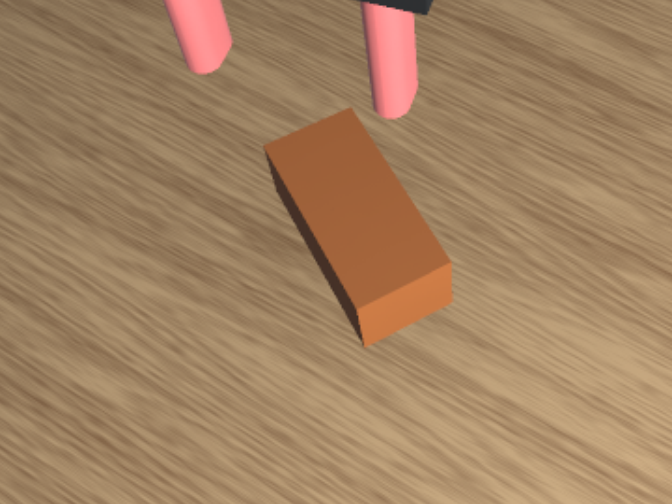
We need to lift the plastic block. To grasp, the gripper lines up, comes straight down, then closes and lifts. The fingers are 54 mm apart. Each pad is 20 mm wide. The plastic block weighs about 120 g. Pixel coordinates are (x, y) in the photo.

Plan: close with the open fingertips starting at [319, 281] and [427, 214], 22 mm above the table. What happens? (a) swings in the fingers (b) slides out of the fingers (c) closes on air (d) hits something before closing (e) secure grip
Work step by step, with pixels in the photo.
Way in: clear.
The fingers overlap it by 14 mm from their tips.
Width at the pads: 42 mm
Once gripped, the pads press on it about 5° from head-on.
Weight: about 120 g
Center of mass: [357, 224], 16 mm horizontally from the middle of where it's gripped
The pads can hold that.
Answer: e
